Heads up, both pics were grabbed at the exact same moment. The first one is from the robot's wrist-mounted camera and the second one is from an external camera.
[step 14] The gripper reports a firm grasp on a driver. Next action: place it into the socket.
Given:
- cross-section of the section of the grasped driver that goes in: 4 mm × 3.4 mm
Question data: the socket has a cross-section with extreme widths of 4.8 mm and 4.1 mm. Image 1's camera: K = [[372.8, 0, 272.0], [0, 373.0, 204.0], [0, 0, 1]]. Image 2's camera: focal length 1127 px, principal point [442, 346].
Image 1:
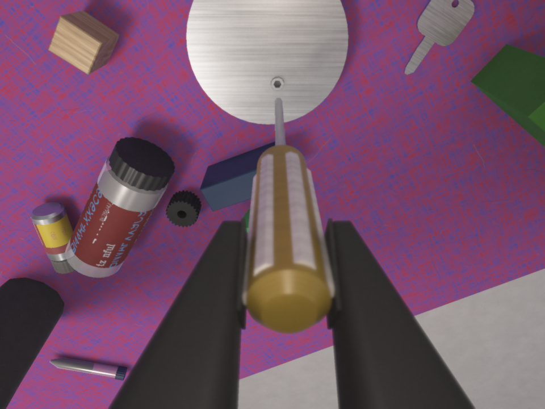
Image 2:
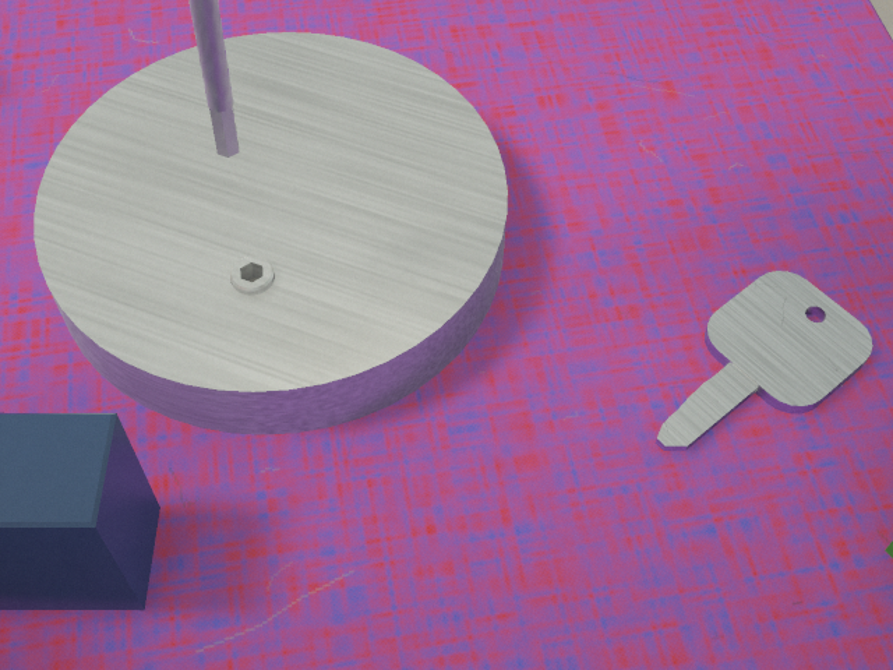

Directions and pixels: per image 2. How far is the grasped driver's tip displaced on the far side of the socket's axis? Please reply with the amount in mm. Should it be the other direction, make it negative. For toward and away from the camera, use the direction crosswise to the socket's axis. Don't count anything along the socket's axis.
0
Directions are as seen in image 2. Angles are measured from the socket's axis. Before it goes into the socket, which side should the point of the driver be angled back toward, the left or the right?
It should be angled back toward the right.
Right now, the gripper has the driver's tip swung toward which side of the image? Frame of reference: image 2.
Left
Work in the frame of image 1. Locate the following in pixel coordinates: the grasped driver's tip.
[278, 100]
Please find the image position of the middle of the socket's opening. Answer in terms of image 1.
[277, 84]
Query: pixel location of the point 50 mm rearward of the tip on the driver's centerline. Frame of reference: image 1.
[280, 134]
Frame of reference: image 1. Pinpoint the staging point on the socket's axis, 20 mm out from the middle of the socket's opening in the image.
[277, 94]
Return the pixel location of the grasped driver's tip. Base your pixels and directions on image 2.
[228, 150]
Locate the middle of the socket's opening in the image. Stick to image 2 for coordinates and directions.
[251, 272]
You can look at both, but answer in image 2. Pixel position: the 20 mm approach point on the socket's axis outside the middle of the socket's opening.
[235, 200]
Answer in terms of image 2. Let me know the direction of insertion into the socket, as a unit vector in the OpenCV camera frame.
[-0.01, 0.55, 0.83]
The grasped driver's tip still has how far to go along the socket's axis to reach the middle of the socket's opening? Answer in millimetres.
32 mm
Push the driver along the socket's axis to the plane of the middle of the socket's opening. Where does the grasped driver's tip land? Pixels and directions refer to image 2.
[255, 273]
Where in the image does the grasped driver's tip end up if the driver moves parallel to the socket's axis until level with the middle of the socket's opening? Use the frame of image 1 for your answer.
[278, 84]
